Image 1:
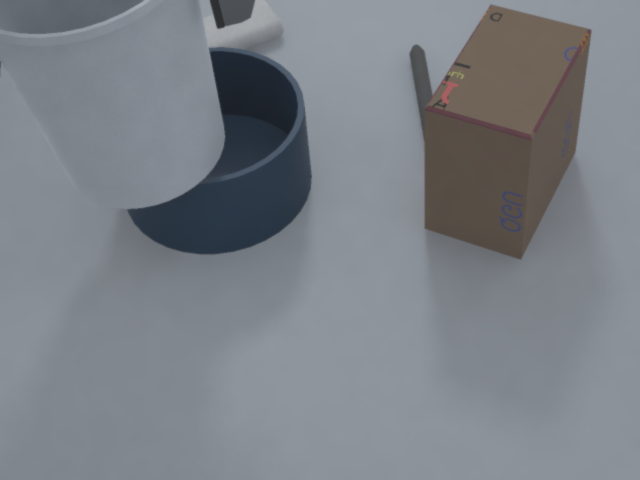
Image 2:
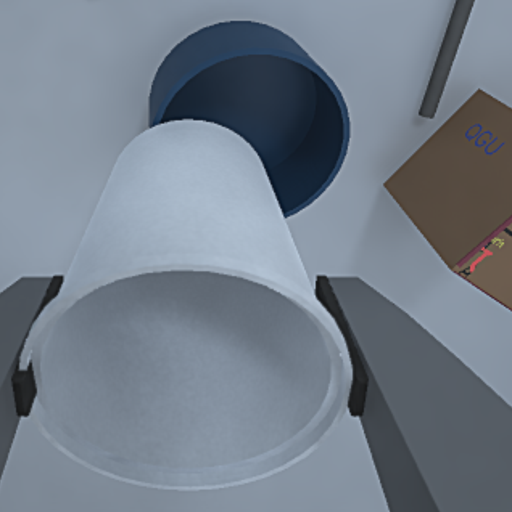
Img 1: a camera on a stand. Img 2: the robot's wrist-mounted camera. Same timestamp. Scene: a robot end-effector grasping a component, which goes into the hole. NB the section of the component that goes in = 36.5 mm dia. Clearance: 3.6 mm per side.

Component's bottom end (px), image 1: (145, 147)
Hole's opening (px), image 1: (204, 111)
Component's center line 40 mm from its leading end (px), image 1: (93, 9)
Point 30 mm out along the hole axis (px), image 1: (185, 8)
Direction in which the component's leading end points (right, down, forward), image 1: [0.15, 0.63, 0.76]
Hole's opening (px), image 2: (250, 145)
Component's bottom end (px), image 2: (188, 189)
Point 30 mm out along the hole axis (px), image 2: (282, 222)
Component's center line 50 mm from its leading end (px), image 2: (185, 374)
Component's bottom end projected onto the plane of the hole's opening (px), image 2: (188, 186)
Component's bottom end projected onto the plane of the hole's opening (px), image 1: (146, 153)
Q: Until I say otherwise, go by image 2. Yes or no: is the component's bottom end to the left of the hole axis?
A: Yes
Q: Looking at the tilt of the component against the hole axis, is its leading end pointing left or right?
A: Right
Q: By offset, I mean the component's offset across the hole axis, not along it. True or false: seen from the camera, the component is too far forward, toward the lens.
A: False
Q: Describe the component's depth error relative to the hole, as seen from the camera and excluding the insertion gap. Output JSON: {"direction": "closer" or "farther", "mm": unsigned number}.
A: {"direction": "farther", "mm": 6.5}
